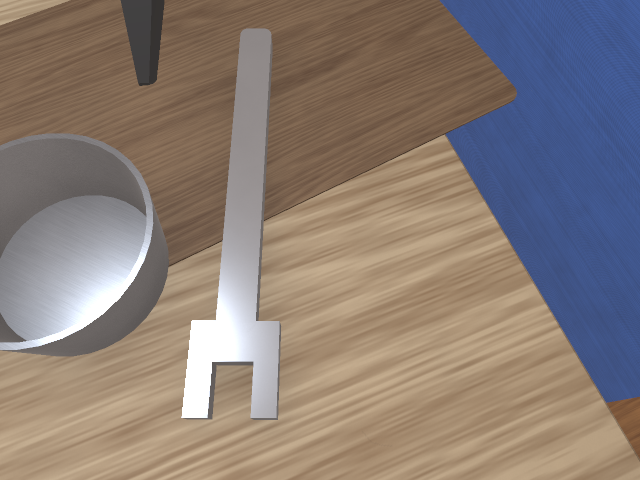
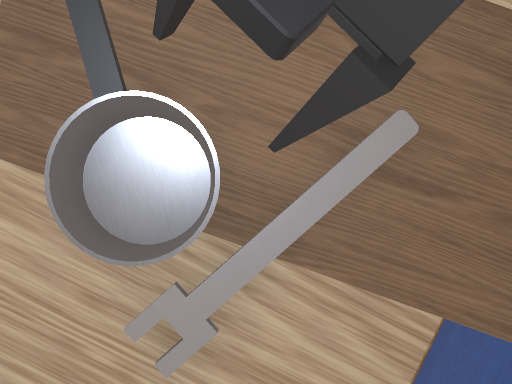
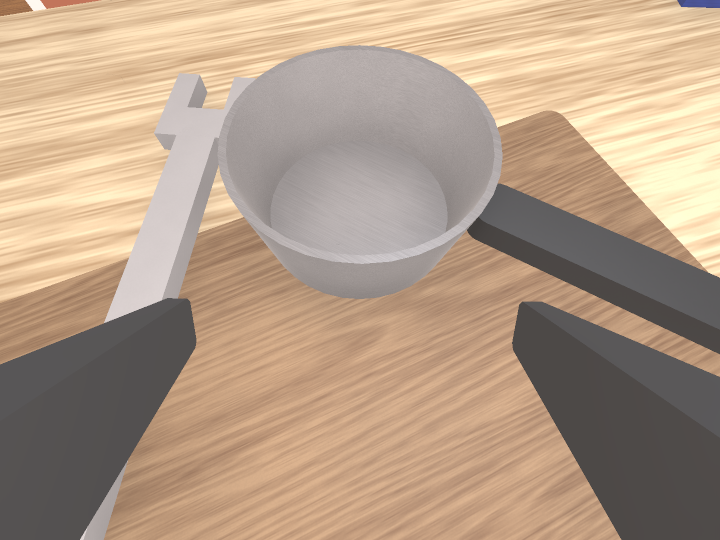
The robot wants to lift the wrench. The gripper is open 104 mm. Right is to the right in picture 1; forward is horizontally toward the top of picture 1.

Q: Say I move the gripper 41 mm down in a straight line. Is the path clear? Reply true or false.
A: true
